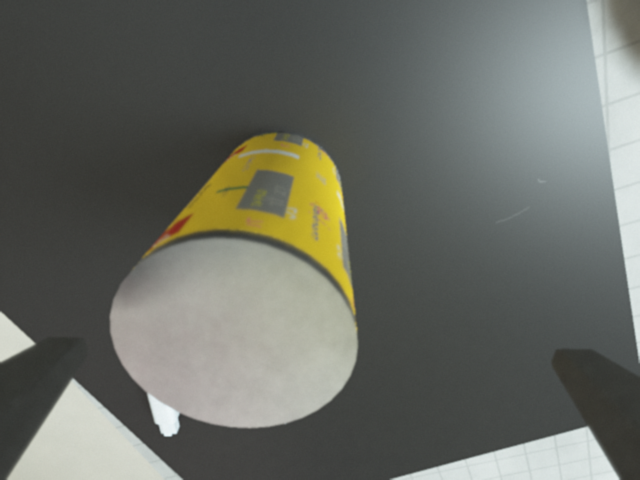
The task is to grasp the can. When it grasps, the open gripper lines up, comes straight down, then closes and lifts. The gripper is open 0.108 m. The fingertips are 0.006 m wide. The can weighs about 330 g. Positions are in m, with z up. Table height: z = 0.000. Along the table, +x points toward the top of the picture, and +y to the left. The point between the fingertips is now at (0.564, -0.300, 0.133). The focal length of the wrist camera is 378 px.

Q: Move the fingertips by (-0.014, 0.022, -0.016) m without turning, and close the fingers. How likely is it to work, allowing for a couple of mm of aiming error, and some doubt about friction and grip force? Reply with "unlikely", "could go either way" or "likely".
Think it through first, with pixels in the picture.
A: Open fingertips: (54, 344) and (431, 353)
Their height above the table: 0.118 m
Way in: clear.
The fingers overlap it by 0.004 m from their tips.
Width at the pads: 0.065 m
Once gripped, the pads press on it about 5° from head-on.
Weight: about 330 g
Center of mass: (266, 242), 0.005 m horizontally from the middle of where it's gripped
The pads can hold that.
Answer: likely
